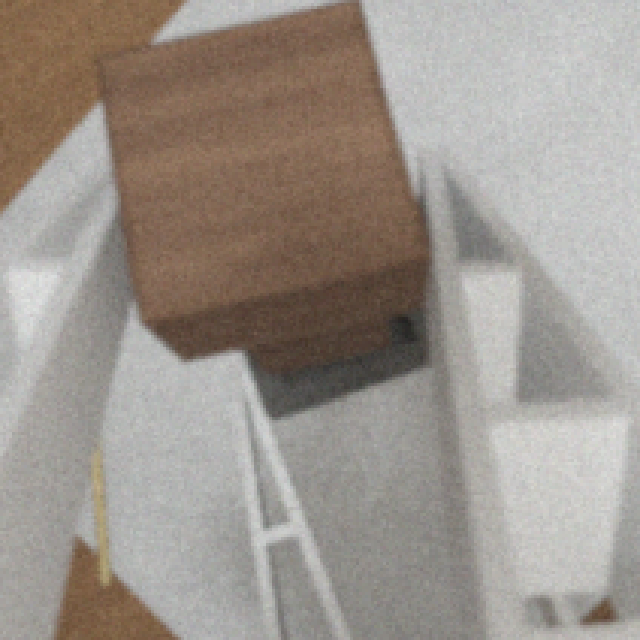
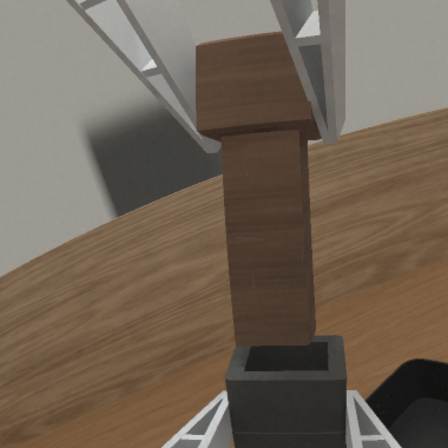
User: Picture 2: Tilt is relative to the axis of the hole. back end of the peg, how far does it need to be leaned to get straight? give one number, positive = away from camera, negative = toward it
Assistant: -10°
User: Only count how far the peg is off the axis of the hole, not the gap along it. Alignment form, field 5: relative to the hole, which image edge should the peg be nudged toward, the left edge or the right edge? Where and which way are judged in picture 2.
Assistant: Right edge
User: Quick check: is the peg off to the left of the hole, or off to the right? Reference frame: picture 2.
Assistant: It's off to the left.
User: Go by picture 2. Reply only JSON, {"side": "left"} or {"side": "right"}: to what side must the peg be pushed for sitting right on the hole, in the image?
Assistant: {"side": "right"}
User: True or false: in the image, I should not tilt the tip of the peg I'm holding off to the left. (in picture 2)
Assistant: False
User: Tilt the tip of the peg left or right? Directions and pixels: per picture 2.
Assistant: Left
